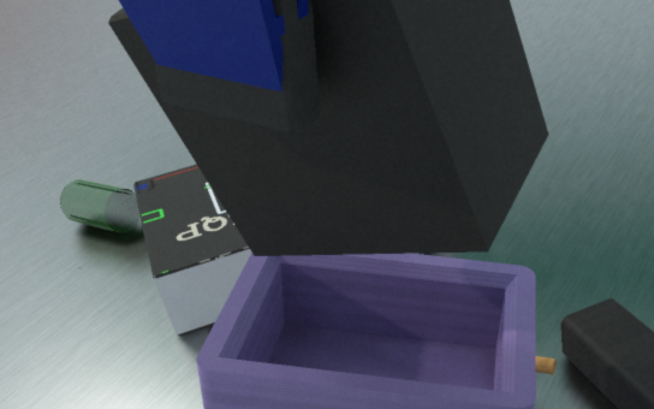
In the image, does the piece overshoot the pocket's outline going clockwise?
Yes.

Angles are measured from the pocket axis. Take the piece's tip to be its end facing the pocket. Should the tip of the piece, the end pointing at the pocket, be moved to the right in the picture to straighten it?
No

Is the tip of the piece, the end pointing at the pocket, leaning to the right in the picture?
Yes

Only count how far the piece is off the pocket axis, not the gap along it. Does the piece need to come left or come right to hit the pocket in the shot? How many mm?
Left, 2.2 mm

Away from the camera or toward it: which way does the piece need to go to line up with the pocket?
toward

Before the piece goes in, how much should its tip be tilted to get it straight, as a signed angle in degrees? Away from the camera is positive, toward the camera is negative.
-3°

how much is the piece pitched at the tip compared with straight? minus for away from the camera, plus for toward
-3°
